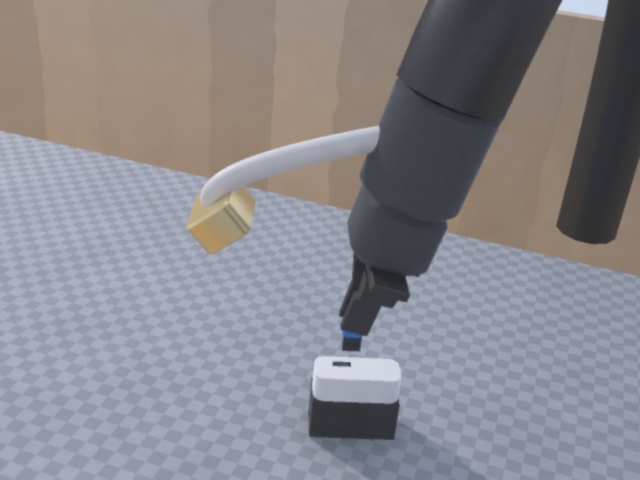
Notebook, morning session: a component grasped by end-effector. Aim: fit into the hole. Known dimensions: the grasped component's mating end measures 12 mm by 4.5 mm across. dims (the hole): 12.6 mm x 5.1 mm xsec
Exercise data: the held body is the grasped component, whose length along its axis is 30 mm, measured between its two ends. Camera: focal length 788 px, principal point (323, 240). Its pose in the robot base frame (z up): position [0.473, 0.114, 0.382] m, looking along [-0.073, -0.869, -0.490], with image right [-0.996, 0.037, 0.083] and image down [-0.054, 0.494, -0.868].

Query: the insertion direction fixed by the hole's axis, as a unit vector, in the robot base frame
[0.00, 0.00, -1.00]

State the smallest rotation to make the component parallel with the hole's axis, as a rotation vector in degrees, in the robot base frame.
[-3, 0, 0]

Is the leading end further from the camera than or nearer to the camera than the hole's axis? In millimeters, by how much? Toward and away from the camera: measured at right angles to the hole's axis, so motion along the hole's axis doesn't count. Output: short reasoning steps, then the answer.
Leading end at (350, 349), hole at (341, 364)
Gap along the axis ≈ 17.9 mm
Pushed straight in, it lands at (348, 371)
Its miss has a component of 6.2 px nearer to the camera
Scale that way ≈ 0.94 px/mm
Offset = 6.2 / 0.94 = 6.6 mm
=> 6.6 mm nearer

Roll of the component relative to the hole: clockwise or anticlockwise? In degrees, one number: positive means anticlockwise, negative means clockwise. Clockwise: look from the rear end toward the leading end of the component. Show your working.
Across its leading end, its midline runs from (341, 349) to (360, 350)
Matched to the hole, that would run from (341, 349) to (360, 350)
So it's rolled about 0°
=> 0

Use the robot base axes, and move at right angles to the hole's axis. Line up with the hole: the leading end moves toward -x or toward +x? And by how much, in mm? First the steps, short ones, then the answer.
Move to the right ≈ -4.9 mm, along [-0.99, 0.14, 0.00]
Move further from the camera ≈ 6.6 mm, along [-0.14, -0.99, 0.00]
x: -4.9 × -0.99 + 6.6 × -0.14 = 3.9 mm
=> 3.9 mm +x

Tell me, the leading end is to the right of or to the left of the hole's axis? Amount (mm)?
4.9 mm right

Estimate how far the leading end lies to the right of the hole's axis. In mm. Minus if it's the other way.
4.9

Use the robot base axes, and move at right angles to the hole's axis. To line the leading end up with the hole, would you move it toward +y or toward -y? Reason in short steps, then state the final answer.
Move to the right ≈ -4.9 mm, along [-0.99, 0.14, 0.00]
Move further from the camera ≈ 6.6 mm, along [-0.14, -0.99, 0.00]
y: -4.9 × 0.14 + 6.6 × -0.99 = -7.2 mm
=> -y
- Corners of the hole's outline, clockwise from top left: (332, 361), (350, 362), (351, 366), (332, 366)
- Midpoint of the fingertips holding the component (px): (352, 323)
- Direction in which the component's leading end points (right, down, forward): [-0.08, 0.89, 0.45]
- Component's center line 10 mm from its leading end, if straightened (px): (352, 337)
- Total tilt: 3°
